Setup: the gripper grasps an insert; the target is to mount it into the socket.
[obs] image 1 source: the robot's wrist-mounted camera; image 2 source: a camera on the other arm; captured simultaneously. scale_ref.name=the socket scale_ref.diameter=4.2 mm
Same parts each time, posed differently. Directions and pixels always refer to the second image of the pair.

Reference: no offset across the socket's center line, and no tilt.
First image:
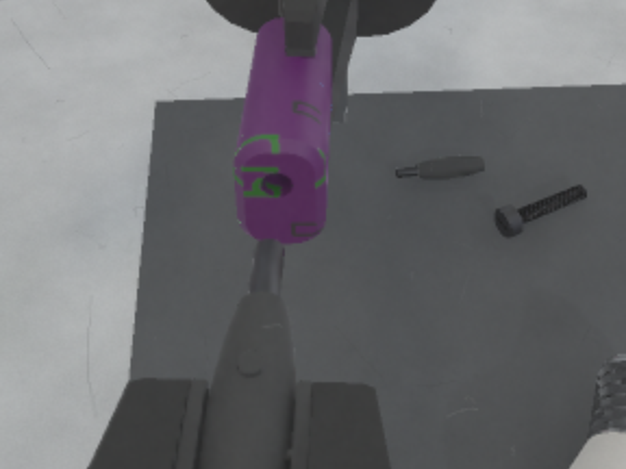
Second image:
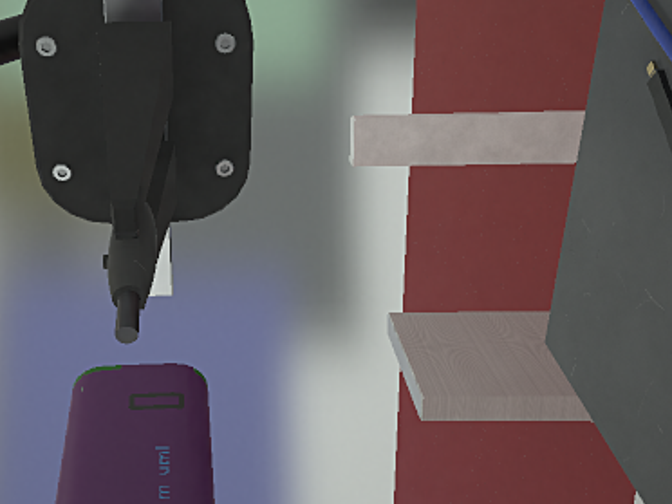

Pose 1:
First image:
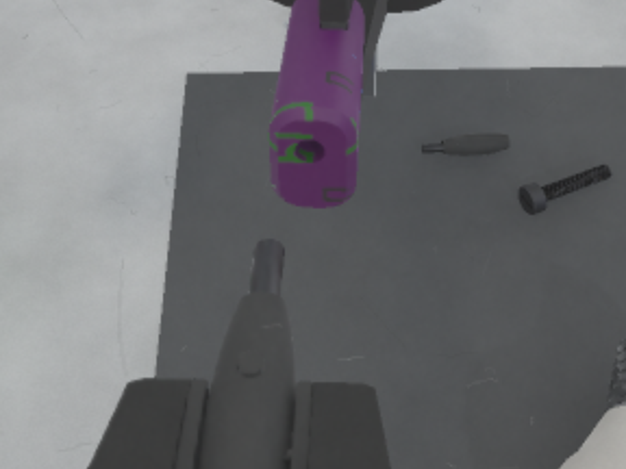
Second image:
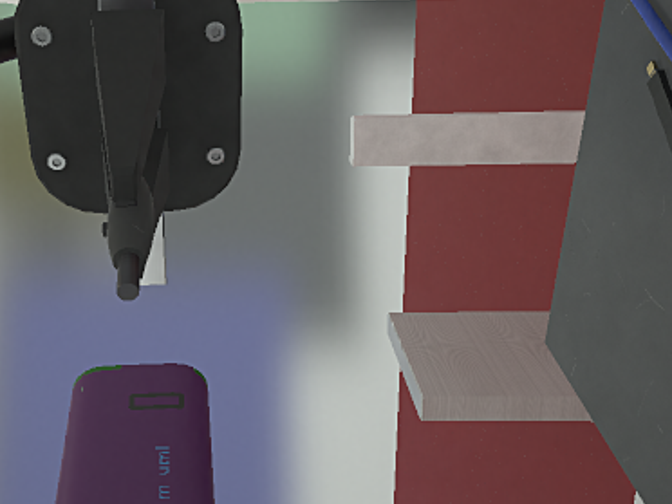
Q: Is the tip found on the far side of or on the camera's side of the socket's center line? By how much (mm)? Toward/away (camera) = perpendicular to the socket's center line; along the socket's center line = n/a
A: 3.4 mm to the camera's side
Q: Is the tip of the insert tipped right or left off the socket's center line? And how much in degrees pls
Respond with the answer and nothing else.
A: 1 degree right
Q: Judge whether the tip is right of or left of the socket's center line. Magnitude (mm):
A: 0.3 mm left
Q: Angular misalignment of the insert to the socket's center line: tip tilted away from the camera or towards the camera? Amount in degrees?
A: 2 degrees towards

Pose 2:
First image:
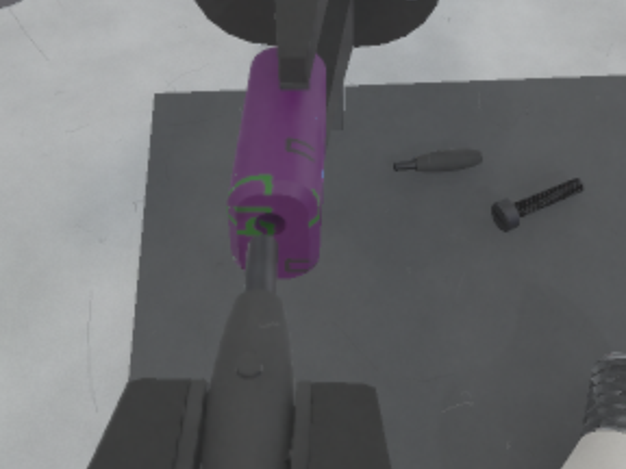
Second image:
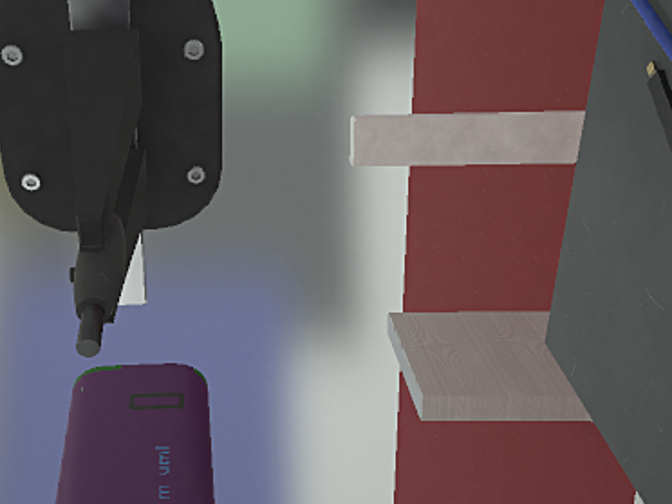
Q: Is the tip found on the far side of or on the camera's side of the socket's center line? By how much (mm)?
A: 1.0 mm to the far side
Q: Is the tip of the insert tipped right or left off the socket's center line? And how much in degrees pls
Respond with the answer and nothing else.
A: 0 degrees
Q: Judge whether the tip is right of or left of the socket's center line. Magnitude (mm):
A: 5.5 mm left
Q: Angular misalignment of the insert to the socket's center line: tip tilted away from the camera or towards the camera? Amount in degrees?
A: 2 degrees towards

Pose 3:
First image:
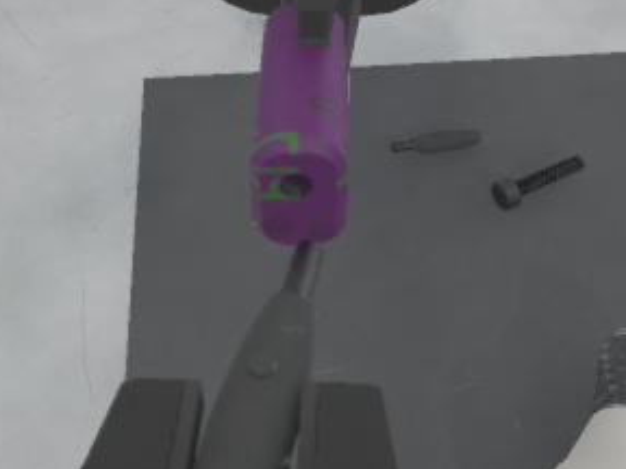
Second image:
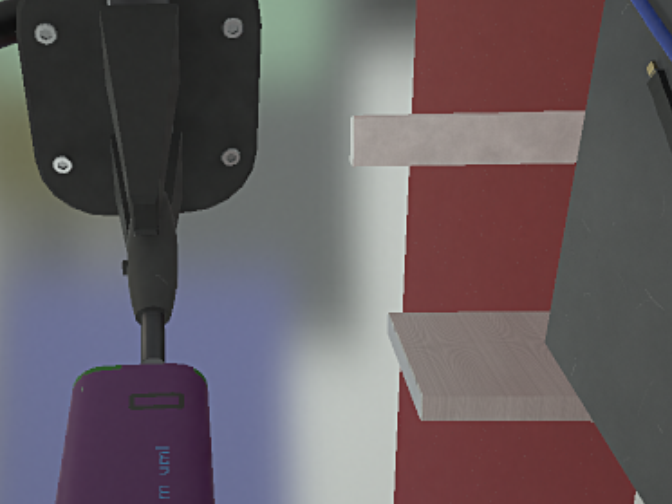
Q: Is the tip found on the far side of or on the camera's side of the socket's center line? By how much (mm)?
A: 1.5 mm to the far side
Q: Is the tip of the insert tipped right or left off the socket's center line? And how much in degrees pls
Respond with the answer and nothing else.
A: 2 degrees right
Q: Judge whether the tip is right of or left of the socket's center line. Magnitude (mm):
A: 4.3 mm right
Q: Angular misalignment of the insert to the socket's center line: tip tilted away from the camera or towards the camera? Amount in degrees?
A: 13 degrees away
